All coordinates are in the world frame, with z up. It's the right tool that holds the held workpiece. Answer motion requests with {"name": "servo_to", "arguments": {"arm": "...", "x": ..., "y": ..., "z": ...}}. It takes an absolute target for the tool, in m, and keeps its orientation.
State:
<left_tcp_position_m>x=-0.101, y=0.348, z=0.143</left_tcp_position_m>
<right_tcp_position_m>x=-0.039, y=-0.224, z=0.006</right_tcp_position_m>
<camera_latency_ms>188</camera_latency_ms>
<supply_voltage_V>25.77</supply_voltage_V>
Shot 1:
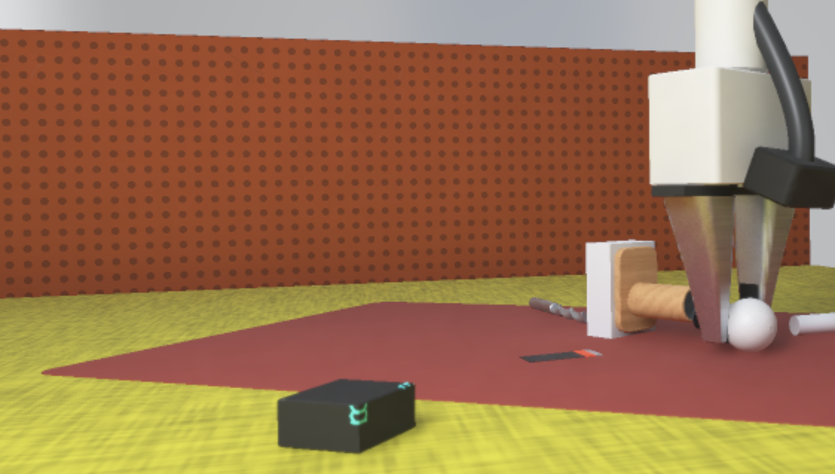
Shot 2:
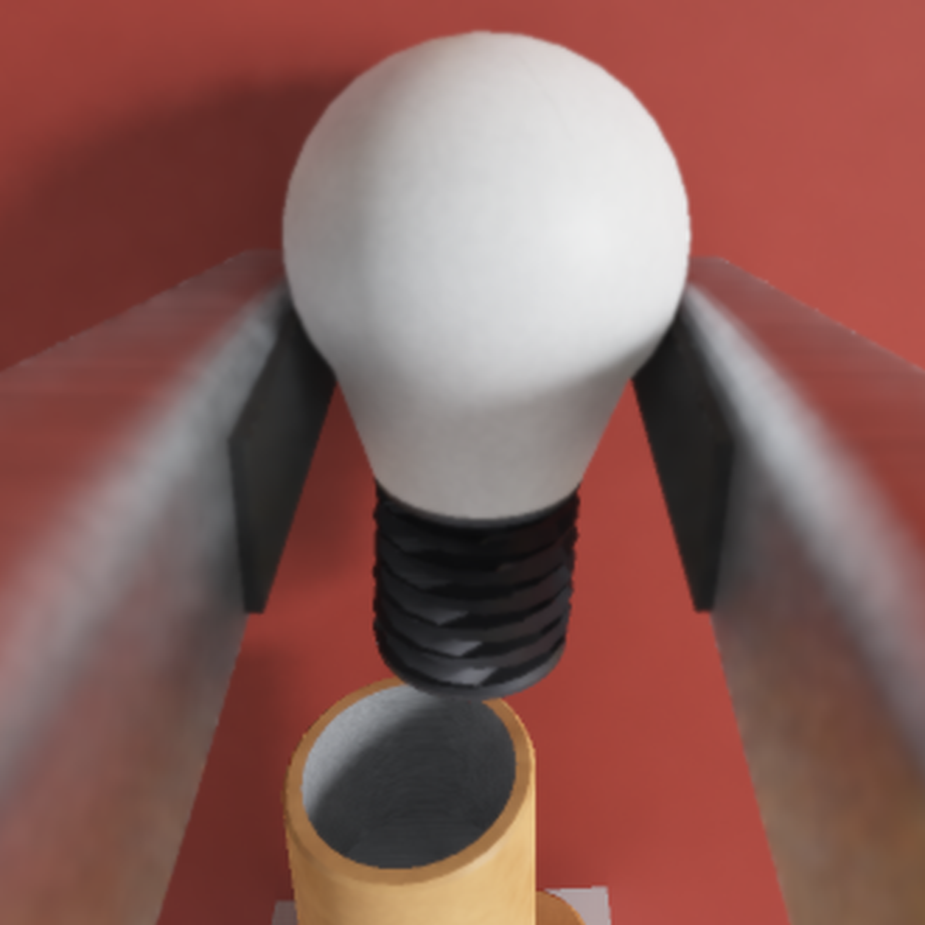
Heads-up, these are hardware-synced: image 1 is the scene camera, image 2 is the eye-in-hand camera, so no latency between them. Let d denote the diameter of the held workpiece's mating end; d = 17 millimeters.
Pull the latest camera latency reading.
188 ms
